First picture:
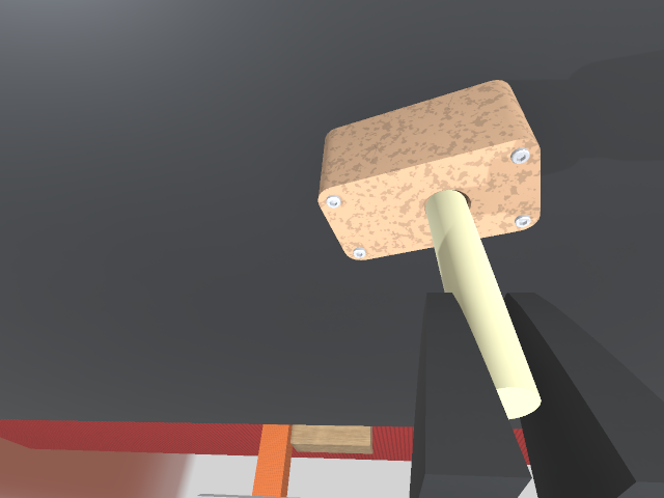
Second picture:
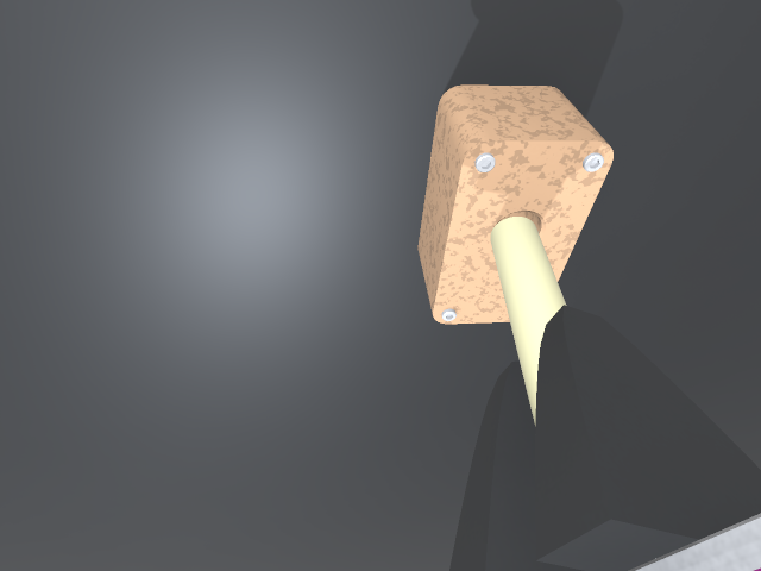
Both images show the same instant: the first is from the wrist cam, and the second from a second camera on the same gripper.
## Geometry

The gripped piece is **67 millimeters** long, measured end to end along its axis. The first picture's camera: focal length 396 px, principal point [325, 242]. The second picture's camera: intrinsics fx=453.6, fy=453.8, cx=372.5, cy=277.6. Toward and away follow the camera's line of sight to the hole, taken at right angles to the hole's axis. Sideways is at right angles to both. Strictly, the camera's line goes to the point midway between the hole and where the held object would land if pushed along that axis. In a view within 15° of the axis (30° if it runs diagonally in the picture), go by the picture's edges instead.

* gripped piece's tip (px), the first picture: [445, 206]
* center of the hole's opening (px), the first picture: [446, 207]
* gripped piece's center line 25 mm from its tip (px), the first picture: [461, 258]
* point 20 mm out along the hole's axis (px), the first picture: [455, 254]
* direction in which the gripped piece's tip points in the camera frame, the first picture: [0.05, -0.65, 0.76]
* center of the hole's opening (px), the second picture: [517, 232]
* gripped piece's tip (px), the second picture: [513, 235]
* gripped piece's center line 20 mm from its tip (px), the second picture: [527, 281]
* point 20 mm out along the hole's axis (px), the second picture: [541, 282]
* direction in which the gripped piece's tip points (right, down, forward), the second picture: [0.05, -0.65, 0.76]
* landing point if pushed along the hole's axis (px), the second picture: [512, 233]
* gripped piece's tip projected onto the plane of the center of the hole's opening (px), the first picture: [445, 204]
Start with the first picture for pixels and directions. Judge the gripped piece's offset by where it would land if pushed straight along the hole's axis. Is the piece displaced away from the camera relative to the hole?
No
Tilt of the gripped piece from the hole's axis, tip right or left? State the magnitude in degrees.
left, 3.5°
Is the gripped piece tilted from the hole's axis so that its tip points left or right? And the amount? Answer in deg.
left, 3.5°
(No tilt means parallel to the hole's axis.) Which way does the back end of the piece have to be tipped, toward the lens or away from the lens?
Away from the lens
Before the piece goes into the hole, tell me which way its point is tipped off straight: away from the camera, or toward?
Away
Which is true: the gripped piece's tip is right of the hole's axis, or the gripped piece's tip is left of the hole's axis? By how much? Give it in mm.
left, 0.1 mm
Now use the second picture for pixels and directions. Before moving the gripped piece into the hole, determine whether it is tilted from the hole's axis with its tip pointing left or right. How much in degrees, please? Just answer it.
right, 4.4°
